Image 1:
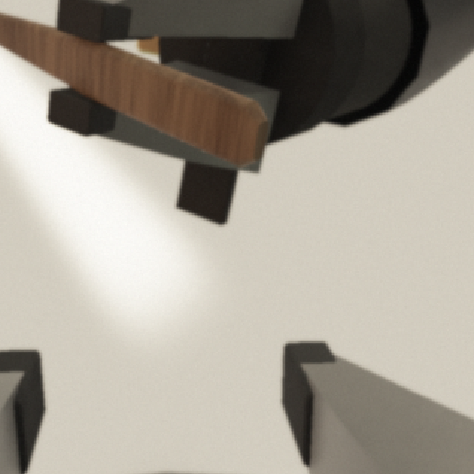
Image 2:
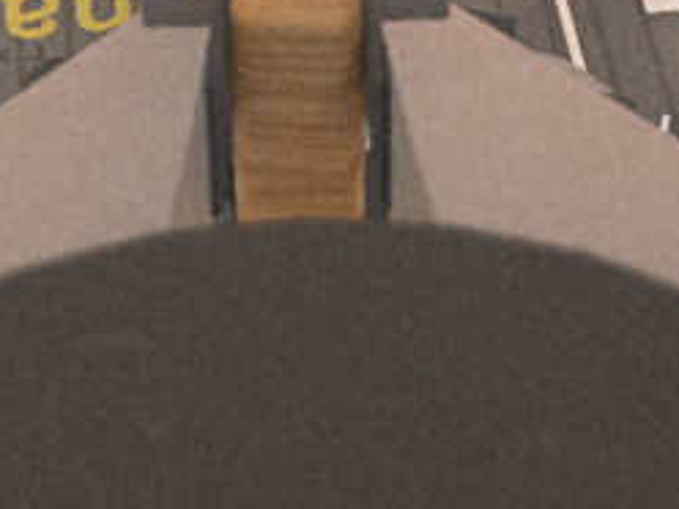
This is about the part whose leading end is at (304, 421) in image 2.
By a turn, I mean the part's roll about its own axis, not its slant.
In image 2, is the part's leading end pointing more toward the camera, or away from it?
Away
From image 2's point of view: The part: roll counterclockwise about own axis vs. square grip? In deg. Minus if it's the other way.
-6
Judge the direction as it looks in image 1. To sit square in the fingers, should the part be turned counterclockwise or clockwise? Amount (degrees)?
6° clockwise
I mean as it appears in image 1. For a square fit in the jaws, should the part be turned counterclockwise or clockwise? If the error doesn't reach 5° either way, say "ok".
Clockwise
